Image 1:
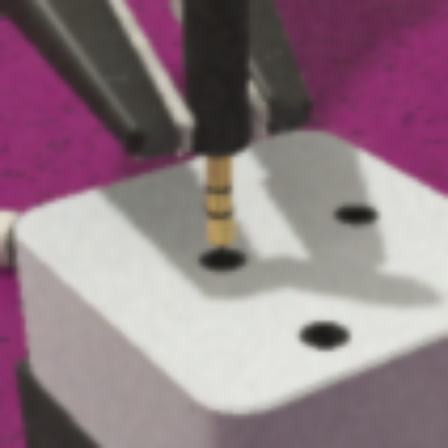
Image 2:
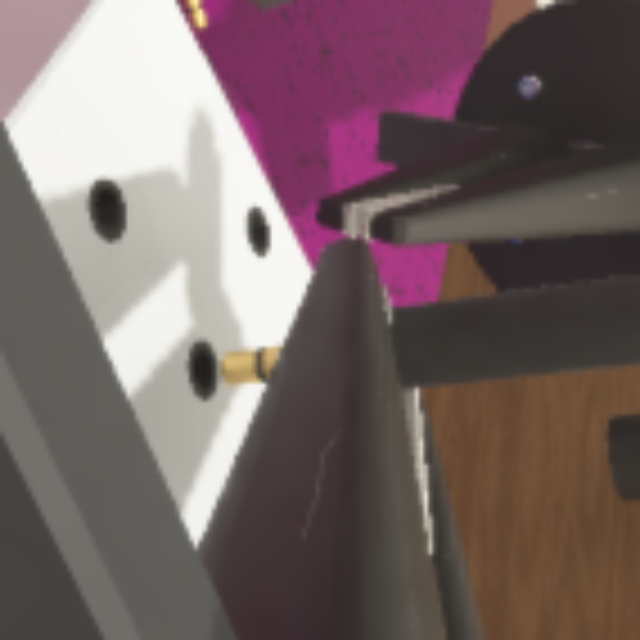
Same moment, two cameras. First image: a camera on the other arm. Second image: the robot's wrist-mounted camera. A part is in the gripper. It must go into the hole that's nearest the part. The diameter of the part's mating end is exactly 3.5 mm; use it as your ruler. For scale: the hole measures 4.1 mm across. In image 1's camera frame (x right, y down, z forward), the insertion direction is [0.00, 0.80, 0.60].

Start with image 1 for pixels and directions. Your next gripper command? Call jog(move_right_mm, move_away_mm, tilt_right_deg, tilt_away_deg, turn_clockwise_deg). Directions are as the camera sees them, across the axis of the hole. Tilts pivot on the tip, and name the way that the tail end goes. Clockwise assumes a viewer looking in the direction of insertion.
jog(0.2, -0.1, 0, 0, 0)
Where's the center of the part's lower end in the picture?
(220, 241)
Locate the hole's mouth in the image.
(222, 259)
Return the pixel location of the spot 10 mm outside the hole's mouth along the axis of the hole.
(221, 192)
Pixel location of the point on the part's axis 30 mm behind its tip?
(215, 23)
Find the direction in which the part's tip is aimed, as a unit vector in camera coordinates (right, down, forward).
[0.00, 0.80, 0.60]
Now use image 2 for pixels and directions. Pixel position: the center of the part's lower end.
(226, 369)
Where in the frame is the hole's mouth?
(203, 369)
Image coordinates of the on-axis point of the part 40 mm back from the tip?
(604, 323)
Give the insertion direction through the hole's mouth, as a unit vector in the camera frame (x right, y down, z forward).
[-0.92, 0.18, 0.36]
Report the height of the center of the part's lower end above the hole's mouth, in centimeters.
0.27 cm
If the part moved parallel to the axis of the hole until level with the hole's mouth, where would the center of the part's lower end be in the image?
(203, 372)
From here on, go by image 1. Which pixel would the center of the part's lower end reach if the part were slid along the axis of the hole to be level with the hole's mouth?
(221, 259)
